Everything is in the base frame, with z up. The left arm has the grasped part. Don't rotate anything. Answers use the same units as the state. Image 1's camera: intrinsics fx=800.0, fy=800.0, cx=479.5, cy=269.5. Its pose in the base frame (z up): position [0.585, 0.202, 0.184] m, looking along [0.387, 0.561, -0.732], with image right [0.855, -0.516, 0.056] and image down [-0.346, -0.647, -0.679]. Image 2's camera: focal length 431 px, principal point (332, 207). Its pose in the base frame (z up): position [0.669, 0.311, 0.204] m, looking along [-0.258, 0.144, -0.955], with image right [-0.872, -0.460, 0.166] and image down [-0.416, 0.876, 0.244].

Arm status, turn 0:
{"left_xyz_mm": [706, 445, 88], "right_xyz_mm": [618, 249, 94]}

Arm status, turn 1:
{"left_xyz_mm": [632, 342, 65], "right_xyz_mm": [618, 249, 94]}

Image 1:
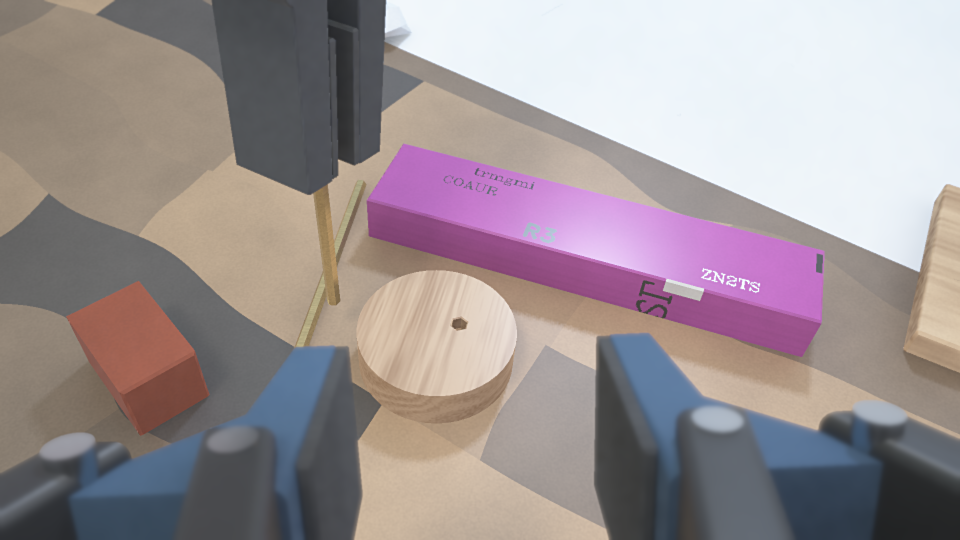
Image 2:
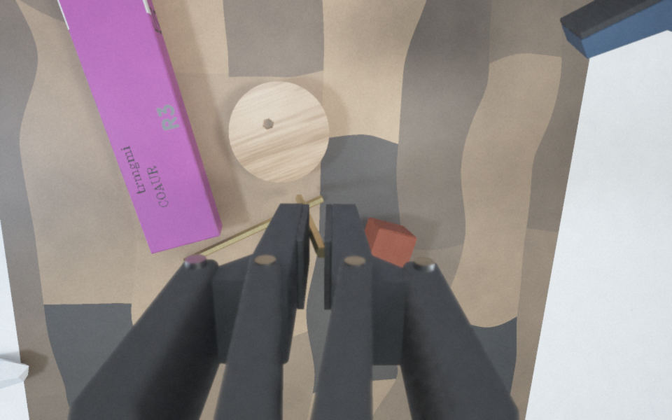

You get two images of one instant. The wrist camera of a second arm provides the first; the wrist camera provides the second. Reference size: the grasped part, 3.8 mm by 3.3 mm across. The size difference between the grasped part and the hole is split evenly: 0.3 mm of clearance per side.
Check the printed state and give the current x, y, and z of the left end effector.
[632, 342, 65]
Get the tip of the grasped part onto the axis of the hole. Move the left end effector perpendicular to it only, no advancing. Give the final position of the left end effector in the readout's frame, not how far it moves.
[659, 319, 65]
